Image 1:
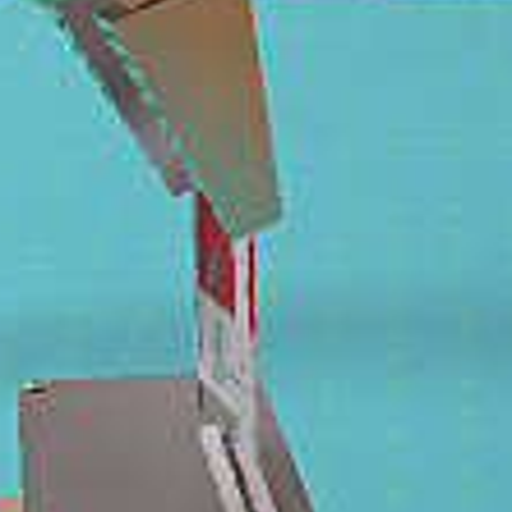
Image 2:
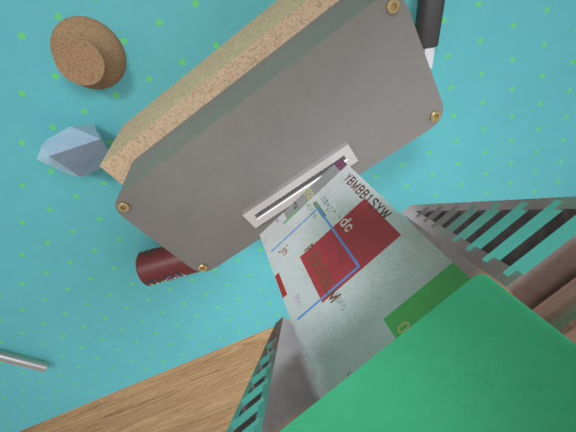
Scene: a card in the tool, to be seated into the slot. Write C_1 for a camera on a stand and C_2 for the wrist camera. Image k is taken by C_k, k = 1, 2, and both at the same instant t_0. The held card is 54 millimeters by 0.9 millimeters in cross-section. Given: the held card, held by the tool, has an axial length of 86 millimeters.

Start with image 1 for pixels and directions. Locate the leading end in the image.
(228, 436)

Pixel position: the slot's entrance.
(239, 474)

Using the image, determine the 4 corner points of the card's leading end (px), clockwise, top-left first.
(200, 410), (203, 410), (257, 463), (254, 463)

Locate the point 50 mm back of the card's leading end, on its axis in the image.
(221, 239)

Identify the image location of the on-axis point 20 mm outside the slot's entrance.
(238, 401)

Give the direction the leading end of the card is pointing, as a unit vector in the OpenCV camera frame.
[0.05, 0.95, 0.32]

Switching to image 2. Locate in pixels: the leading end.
(299, 197)

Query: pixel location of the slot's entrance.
(299, 188)

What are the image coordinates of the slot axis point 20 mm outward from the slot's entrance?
(307, 210)

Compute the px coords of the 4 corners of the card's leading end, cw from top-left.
(261, 232), (338, 159), (339, 161), (262, 233)

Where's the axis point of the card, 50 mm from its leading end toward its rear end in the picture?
(340, 262)

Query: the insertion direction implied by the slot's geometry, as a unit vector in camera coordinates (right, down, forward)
[-0.18, -0.58, 0.80]

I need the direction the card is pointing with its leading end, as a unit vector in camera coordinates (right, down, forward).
[-0.28, -0.50, 0.82]

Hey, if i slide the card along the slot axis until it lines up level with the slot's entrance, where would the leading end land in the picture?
(294, 185)

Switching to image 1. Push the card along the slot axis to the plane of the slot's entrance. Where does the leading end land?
(228, 476)

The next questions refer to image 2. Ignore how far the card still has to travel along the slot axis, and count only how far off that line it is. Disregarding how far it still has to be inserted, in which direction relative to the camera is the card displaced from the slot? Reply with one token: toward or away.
toward

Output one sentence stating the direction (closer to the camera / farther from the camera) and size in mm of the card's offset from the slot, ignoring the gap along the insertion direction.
The card is 2.4 mm closer to the camera.

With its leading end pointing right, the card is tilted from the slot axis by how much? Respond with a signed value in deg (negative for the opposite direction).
-7

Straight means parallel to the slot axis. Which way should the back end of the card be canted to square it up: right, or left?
It should be canted left.

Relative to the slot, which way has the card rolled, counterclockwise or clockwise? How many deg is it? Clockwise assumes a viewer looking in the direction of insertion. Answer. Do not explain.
Counterclockwise, 7°

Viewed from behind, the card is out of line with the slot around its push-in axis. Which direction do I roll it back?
Clockwise

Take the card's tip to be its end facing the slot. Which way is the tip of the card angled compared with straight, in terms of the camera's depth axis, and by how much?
Away from the camera, 2°
